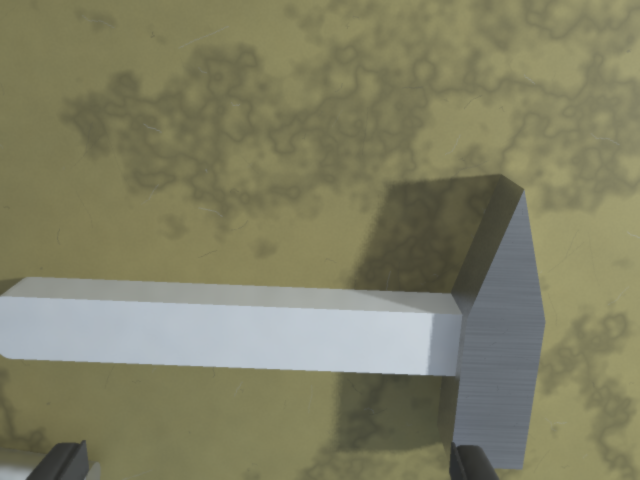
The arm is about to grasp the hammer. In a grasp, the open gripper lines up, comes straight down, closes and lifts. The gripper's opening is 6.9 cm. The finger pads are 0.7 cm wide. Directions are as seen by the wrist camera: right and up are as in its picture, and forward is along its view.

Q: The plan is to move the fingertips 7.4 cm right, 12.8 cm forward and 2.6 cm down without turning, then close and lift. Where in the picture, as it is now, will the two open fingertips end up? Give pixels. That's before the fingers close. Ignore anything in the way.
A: (393, 407) and (567, 408)

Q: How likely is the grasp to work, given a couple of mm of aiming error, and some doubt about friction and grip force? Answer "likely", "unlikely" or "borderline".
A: likely
